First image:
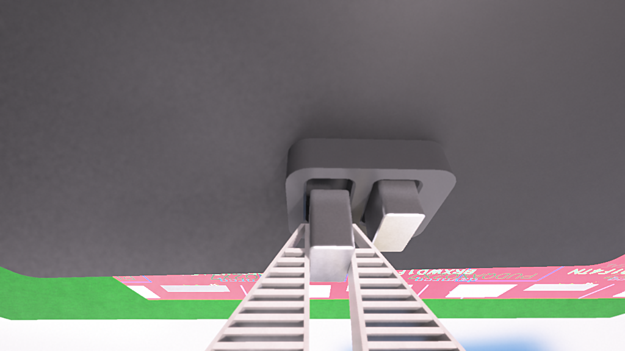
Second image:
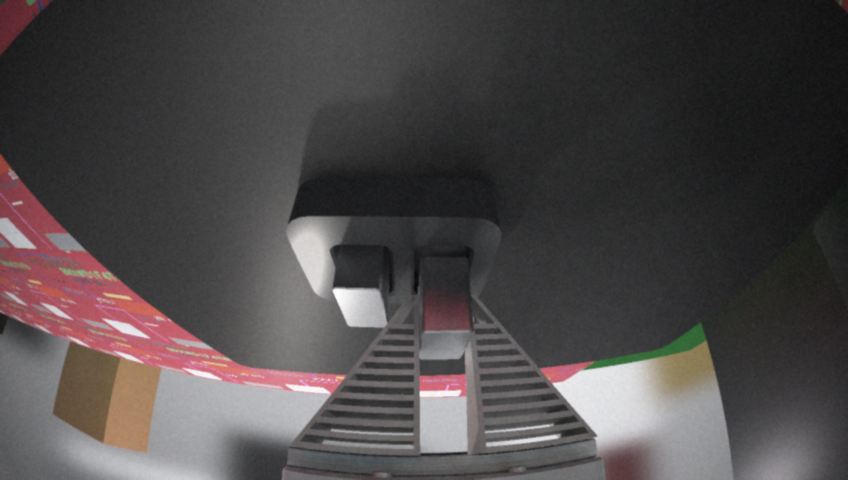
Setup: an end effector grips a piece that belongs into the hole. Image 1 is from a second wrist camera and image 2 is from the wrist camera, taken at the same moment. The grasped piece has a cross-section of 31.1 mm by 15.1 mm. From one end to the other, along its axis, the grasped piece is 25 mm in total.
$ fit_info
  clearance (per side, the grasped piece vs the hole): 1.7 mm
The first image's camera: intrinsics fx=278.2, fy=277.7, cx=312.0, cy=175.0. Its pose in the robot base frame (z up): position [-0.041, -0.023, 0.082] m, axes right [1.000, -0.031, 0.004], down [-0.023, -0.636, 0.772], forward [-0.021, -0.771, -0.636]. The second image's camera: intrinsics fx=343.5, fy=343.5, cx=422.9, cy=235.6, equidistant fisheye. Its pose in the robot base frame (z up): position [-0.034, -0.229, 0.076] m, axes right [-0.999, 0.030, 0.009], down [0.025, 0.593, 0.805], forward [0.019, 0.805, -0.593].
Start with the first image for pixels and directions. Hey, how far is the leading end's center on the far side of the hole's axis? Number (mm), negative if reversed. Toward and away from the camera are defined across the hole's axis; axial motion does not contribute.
+1.2

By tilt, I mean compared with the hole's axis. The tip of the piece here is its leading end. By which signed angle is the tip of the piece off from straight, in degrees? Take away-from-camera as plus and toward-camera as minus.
+2°

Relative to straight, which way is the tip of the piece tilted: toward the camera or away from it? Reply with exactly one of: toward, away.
away

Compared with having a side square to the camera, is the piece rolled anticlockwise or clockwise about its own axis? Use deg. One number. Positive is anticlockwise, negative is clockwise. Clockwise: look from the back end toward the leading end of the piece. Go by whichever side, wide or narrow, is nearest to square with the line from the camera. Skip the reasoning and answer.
-5

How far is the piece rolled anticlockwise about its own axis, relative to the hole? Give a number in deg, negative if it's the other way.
0
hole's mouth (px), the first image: (327, 205)
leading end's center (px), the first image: (327, 211)
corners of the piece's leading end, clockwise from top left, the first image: (311, 189), (348, 189), (339, 229), (309, 229)
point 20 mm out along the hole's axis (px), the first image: (329, 248)
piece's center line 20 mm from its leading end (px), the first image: (328, 255)
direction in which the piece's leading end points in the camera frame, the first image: [0.00, -0.75, 0.66]
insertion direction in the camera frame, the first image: [0.00, -0.77, 0.64]
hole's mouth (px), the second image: (439, 275)
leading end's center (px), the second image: (440, 279)
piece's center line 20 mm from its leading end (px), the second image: (442, 334)
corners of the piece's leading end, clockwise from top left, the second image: (421, 256), (467, 256), (456, 297), (419, 297)
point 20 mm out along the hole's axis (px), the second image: (441, 327)
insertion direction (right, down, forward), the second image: [-0.01, -0.80, 0.59]
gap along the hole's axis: 2.4 mm
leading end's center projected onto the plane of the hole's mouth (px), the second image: (440, 273)
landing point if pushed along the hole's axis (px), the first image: (326, 206)
